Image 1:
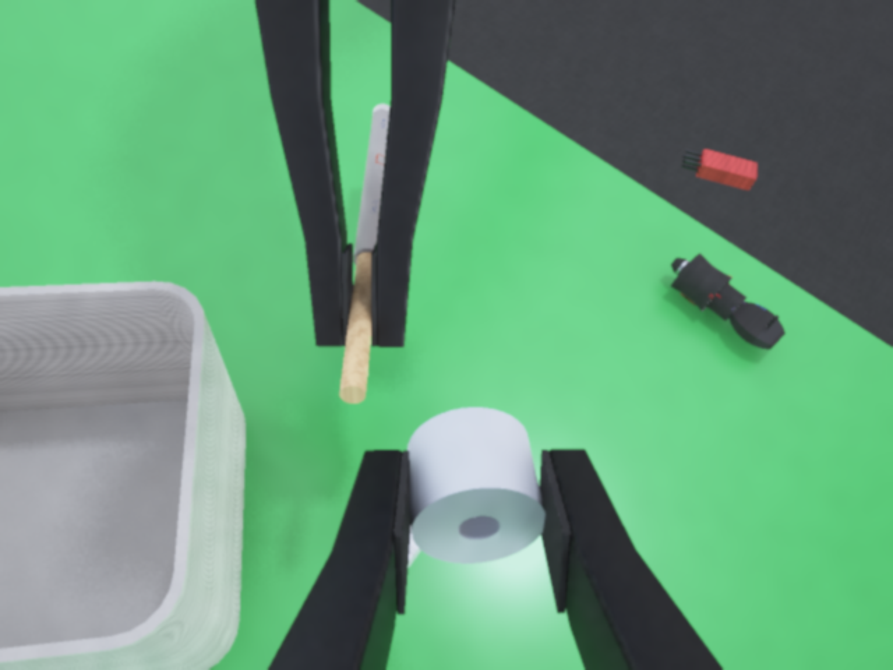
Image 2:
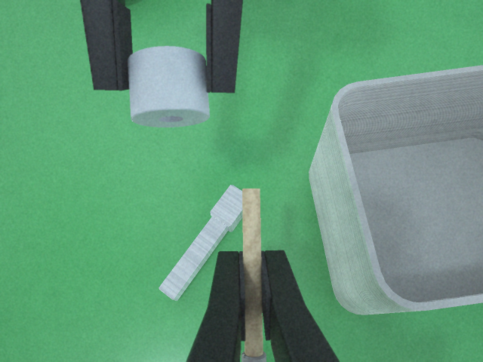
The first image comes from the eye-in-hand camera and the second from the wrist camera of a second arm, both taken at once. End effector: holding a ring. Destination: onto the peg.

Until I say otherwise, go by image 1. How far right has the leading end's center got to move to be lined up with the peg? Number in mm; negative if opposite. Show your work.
Leading end at x=468, y=447, peg at x=352, y=394
Gap along the axis ≈ 22.2 mm
Pushed straight on, it lands at x=463, y=370
Its miss has a component of 109.8 px right
Scale that way ≈ 4.33 px/mm
Offset = 109.8 / 4.33 = 25.4 mm
Final answer: -25.4
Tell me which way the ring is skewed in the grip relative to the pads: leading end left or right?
left
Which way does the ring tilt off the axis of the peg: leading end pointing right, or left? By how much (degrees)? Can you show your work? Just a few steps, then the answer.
Leading end at x=468, y=447
10 mm back along its center line: x=473, y=488
If it were straight, that would be at x=470, y=488
The difference has a component of 3.1 px right
At about 5.19 px/mm, that's 3.1 / 5.19 = 0.6 mm
Its tail end leans asin(0.6 / 10) = 3° that way, so its leading end points left
Final answer: 3 deg left
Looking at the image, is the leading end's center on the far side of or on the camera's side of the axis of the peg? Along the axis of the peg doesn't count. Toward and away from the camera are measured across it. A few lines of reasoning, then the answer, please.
Image 1: leading end at x=468, y=447, peg at x=352, y=394
Image 2: leading end at x=171, y=119, peg at x=251, y=188
Let g be the gap along the axis, d the offset away from image 1's camera, and s the offset to the right in image 1
s ≈ 25.4 mm
In image 1 it looks 8.4 mm out along the axis: 0.73 g + 0.68 d - 0.07 s = 8.4
In image 2 it looks 22.6 mm out along the axis: 1.0 g - 0.04 d = 22.6
Solving: g = 22.2 mm, d = -8.9 mm
Final answer: camera's side
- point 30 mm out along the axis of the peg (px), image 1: x=340, y=504
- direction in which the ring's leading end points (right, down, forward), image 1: [-0.09, -0.65, 0.75]
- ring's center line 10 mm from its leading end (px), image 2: x=169, y=88
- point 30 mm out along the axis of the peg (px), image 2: x=249, y=101
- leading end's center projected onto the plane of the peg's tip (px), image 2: x=171, y=188
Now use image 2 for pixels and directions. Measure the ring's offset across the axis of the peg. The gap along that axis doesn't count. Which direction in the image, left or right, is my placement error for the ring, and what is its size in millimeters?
Left, 26.0 mm
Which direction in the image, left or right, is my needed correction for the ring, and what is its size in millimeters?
Right, 26.0 mm
